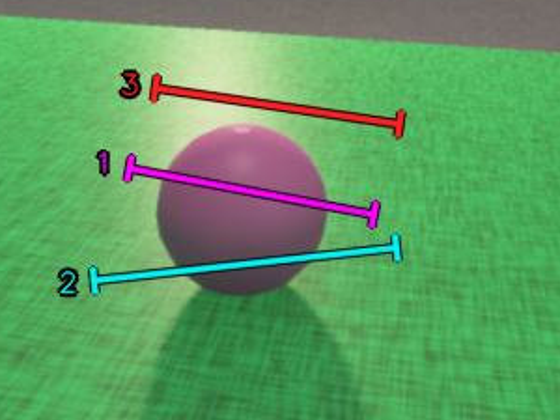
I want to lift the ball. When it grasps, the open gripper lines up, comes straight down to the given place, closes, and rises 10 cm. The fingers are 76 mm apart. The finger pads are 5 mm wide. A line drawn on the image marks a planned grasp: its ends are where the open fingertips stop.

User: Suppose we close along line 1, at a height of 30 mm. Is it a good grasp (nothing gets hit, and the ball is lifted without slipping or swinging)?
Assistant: Yes.
